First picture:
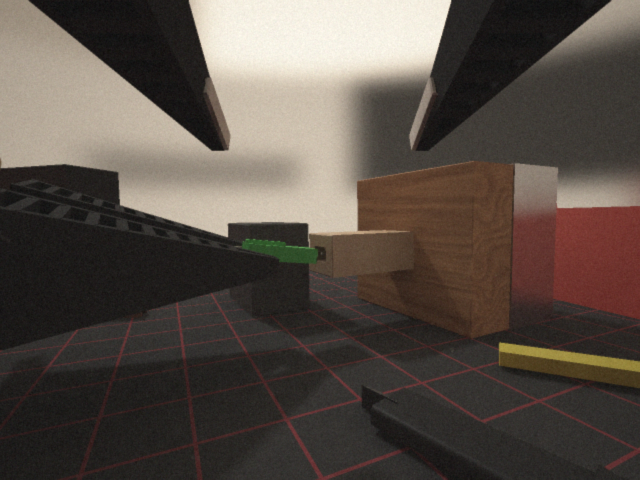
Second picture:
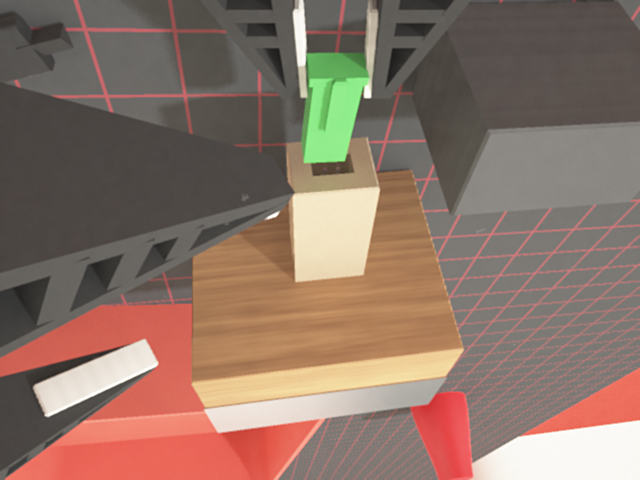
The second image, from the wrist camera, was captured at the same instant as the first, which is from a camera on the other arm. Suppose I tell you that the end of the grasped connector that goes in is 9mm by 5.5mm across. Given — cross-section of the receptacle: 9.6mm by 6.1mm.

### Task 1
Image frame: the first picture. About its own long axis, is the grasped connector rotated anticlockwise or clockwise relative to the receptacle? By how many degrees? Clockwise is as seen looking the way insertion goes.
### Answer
0°
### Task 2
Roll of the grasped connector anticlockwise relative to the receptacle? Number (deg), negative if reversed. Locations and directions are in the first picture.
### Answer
0
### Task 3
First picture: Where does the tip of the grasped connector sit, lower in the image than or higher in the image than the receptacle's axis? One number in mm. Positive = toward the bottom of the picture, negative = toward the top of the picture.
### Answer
0.3
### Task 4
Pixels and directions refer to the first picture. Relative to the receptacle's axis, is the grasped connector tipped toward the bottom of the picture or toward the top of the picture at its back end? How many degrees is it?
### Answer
7° up
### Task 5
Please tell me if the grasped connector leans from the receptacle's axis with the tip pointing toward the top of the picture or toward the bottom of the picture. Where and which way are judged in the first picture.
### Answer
down
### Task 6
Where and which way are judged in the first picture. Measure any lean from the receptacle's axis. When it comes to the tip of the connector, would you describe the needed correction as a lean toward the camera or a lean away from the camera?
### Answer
Away
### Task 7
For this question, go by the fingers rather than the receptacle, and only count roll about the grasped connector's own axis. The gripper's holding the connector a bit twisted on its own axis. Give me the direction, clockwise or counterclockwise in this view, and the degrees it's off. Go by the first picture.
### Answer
Counterclockwise, 8°
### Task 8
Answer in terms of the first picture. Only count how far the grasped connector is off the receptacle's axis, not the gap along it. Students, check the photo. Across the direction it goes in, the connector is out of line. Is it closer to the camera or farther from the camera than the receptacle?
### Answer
Closer
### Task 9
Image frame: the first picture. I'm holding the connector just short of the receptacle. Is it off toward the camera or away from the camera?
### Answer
It's off toward the camera.
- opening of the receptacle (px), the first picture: (319, 254)
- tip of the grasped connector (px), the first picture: (312, 255)
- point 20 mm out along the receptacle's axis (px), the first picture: (272, 257)
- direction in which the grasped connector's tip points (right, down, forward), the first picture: [0.90, 0.08, 0.42]
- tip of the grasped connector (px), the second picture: (322, 152)
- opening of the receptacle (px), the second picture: (331, 164)
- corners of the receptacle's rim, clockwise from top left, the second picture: (309, 156), (350, 152), (354, 172), (312, 176)
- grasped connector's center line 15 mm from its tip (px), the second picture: (330, 107)
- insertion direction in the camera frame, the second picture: [-0.05, 0.55, 0.84]
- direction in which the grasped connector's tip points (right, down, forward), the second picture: [-0.12, 0.45, 0.89]
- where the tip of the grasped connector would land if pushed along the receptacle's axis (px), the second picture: (322, 165)
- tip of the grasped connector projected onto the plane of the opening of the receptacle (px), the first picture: (322, 254)
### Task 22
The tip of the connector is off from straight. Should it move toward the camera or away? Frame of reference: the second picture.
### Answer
toward
